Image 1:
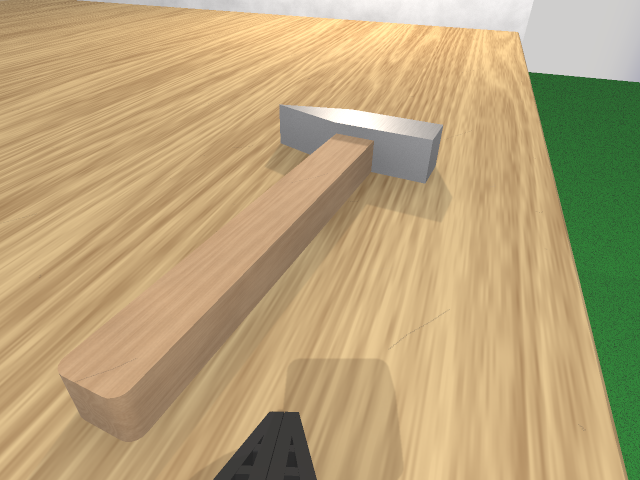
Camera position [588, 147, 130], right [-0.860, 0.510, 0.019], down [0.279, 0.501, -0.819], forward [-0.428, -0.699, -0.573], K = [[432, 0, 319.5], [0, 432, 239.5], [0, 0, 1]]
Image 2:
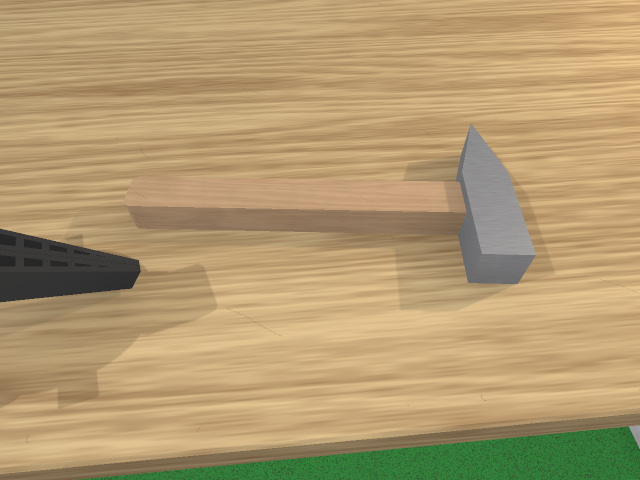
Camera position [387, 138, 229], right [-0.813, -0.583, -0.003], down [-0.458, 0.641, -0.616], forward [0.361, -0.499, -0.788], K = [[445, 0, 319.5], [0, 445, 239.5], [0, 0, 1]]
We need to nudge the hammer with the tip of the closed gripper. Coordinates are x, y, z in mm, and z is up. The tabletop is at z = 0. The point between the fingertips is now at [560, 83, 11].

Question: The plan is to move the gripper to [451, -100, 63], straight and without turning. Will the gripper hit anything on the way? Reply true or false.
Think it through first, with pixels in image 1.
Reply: Path of the gripper's tip: [283, 439] to [304, 67]
Height above the table: 11 mm to 63 mm
Nothing is in the way.
Answer: false
